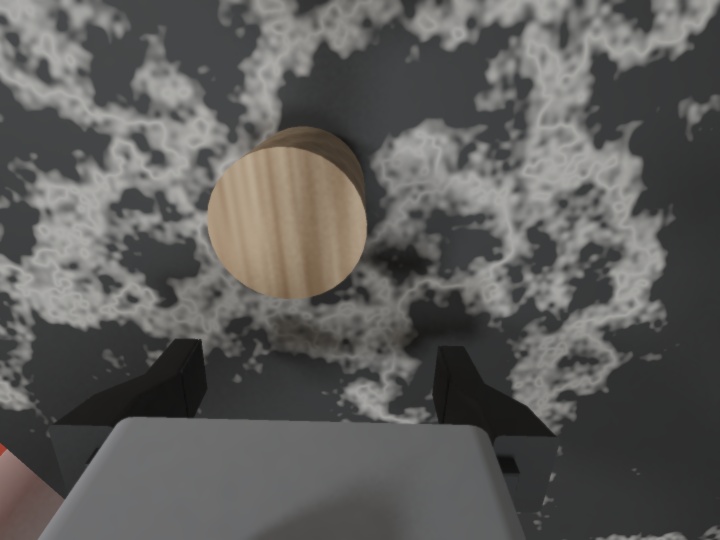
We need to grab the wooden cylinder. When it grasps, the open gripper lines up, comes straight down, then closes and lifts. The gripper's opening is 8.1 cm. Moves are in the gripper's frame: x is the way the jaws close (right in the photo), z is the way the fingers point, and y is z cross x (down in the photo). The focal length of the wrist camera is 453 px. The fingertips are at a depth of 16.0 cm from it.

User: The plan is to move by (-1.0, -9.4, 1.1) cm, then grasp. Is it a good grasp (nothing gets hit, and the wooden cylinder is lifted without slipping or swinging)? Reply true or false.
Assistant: false

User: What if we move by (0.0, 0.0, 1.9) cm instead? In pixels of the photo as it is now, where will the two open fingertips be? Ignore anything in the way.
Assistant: (219, 335) and (427, 341)
